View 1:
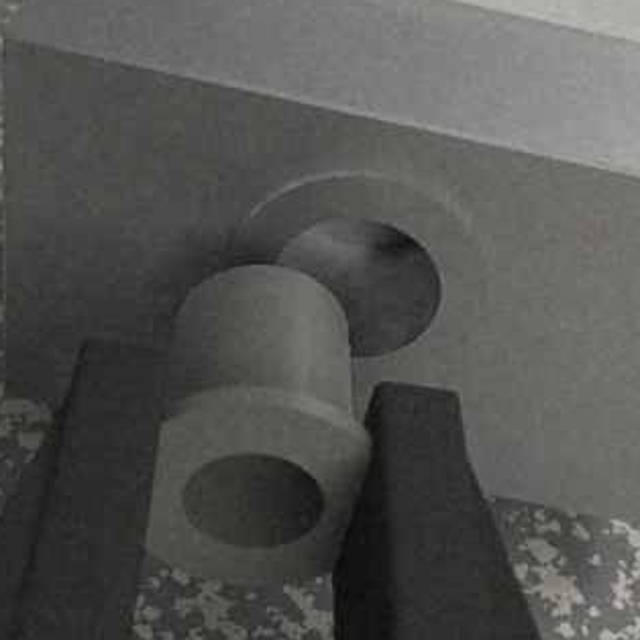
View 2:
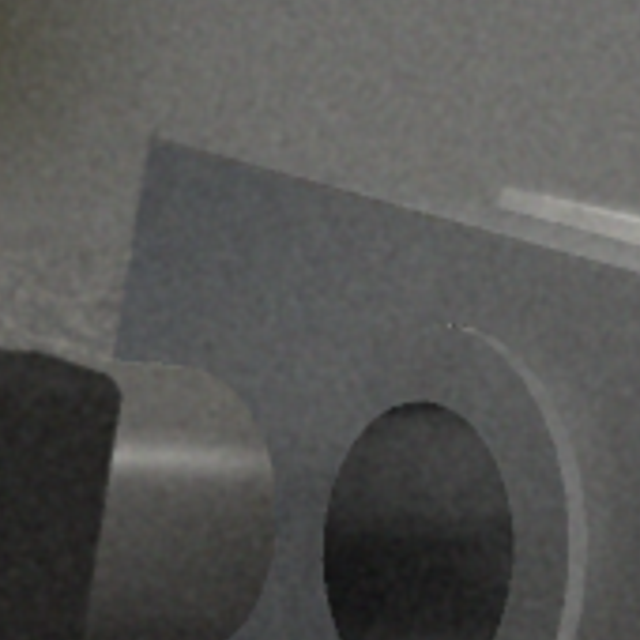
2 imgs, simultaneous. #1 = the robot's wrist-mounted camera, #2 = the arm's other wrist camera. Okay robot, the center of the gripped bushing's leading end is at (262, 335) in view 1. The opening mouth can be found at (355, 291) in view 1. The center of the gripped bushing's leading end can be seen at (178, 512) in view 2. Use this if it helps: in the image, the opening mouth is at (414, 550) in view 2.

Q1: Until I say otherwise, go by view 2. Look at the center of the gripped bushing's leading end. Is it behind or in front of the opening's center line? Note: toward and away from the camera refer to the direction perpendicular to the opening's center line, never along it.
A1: behind

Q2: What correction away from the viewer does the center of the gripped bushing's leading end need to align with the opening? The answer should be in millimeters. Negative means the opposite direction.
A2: -8.8

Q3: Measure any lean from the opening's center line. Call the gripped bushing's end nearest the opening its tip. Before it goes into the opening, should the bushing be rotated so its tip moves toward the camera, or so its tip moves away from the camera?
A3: It should be rotated so its tip moves toward the camera.

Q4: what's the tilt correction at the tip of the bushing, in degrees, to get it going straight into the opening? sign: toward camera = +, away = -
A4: +5°

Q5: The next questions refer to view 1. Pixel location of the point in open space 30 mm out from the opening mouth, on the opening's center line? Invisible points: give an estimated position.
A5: (334, 492)

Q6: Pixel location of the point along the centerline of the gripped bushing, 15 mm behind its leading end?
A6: (256, 440)

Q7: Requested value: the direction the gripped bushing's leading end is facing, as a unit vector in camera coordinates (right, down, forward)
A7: [0.01, -0.69, 0.72]

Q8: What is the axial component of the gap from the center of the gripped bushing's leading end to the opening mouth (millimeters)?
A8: 10.2 mm

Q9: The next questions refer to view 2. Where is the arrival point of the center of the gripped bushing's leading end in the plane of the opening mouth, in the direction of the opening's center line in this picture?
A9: (328, 519)

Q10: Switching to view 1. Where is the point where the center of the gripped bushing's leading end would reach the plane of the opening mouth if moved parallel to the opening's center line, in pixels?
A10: (273, 277)

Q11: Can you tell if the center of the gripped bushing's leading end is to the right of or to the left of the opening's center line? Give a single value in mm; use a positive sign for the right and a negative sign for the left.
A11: -9.0

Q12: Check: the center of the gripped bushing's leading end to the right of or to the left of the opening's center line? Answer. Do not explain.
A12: left
